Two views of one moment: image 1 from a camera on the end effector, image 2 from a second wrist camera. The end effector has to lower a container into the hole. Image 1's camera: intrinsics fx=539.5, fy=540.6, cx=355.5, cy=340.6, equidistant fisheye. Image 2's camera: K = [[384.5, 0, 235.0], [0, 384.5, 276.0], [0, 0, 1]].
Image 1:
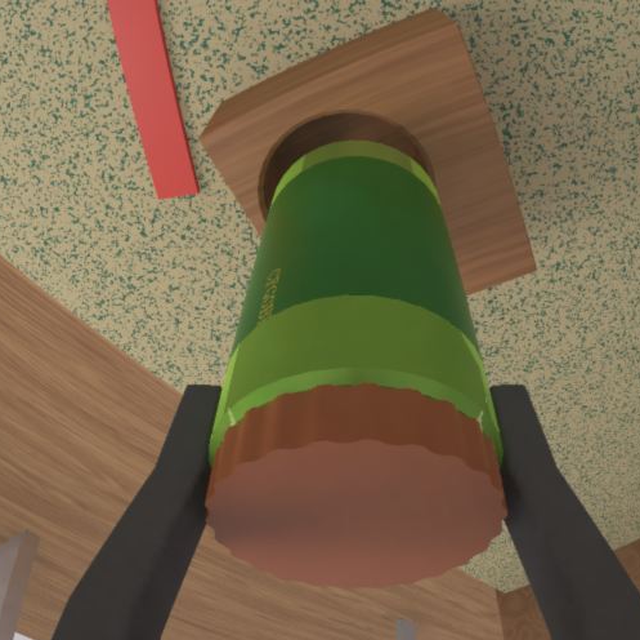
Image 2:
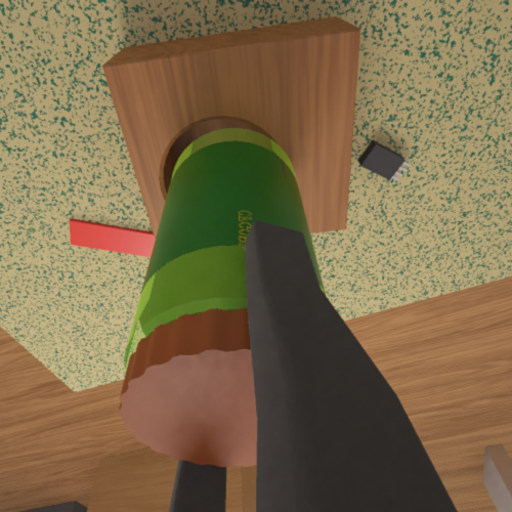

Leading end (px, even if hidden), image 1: (355, 217)
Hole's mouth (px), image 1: (347, 194)
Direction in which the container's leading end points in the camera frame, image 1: [0.00, -0.66, 0.75]
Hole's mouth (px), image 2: (223, 182)
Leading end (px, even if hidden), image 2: (233, 188)
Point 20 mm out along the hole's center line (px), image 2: (223, 200)
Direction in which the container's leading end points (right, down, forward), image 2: [0.00, -0.66, 0.75]
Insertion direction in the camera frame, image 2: [-0.02, -0.63, 0.77]
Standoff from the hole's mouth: 10 mm
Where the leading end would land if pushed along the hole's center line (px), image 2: (233, 179)
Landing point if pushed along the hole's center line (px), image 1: (354, 205)

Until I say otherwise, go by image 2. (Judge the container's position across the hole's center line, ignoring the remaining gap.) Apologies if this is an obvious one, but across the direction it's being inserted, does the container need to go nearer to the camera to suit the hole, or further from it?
further

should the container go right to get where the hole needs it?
no

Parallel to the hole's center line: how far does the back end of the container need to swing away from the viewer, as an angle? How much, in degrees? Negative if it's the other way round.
-2

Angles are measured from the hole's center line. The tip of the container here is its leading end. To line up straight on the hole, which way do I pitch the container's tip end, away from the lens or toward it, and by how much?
Away from the lens, 2°

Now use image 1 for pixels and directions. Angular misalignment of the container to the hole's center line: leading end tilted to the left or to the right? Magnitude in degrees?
2° right
